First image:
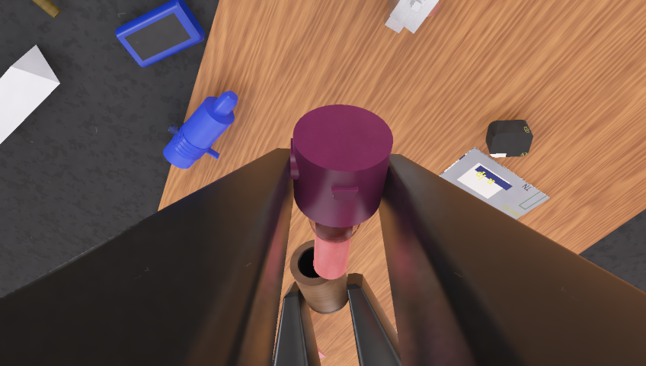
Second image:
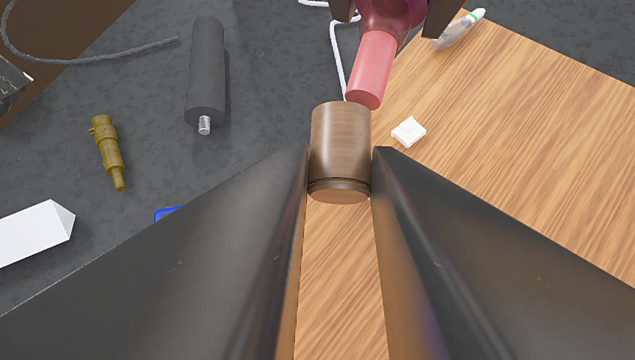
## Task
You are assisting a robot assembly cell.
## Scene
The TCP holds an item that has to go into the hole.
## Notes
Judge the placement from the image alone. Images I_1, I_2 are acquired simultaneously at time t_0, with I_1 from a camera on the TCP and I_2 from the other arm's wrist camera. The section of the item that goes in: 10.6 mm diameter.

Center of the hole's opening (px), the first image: [314, 261]
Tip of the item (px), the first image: [330, 265]
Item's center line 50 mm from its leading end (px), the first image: [341, 149]
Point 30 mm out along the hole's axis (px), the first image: [292, 209]
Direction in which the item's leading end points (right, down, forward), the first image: [-0.04, 0.68, 0.73]
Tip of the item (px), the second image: [362, 100]
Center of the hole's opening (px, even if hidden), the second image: [341, 115]
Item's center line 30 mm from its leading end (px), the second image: [386, 17]
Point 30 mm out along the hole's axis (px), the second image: [344, 26]
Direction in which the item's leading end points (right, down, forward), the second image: [-0.28, 0.89, -0.35]
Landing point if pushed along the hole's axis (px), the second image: [362, 110]
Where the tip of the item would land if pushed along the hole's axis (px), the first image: [331, 269]
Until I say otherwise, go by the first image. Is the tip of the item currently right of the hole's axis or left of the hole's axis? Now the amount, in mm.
Right, 4.1 mm
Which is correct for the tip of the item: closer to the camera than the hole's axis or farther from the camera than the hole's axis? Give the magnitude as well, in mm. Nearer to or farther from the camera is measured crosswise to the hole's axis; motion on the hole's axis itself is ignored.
Closer, 5.1 mm
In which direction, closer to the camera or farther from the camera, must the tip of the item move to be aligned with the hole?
Farther
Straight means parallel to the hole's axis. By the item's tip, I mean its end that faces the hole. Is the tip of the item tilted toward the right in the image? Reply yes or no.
no
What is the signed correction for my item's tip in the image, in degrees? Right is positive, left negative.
14°
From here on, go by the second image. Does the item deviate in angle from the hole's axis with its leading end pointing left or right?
Left
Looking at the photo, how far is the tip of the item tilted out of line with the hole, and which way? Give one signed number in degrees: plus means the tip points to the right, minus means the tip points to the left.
-13°
